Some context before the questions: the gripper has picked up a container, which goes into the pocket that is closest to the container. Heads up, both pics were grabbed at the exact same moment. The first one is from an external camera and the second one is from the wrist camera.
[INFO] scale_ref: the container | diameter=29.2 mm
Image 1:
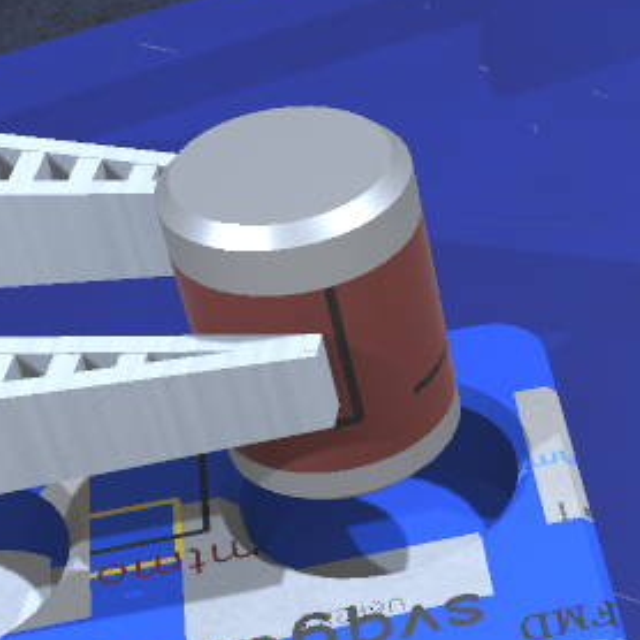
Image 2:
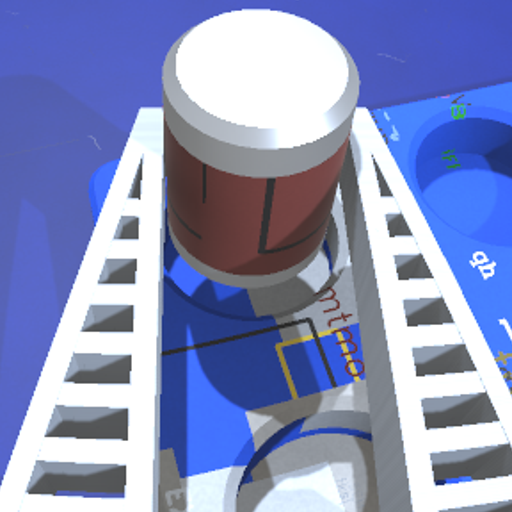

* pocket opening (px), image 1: (377, 472)
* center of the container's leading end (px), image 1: (347, 434)
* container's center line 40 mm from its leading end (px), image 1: (281, 169)
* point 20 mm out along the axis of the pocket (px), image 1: (348, 350)
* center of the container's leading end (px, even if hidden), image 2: (246, 225)
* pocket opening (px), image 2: (249, 230)
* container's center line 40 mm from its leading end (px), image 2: (262, 67)
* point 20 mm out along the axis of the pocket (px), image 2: (256, 165)
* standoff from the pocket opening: 6 mm
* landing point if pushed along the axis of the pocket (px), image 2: (245, 242)
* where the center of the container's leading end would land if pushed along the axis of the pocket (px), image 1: (356, 468)

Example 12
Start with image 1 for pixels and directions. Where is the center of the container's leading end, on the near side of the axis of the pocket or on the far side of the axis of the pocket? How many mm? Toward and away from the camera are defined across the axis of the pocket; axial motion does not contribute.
far side, 2 mm

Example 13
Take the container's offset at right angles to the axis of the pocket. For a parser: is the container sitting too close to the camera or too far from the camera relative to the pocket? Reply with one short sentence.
It is too far from the camera.

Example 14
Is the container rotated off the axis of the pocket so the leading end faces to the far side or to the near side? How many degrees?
far side, 0.2 deg

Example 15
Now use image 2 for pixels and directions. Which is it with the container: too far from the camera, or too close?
Too close to the camera, 3 mm.

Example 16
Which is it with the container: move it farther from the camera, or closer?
Move it farther from the camera, 3 mm.
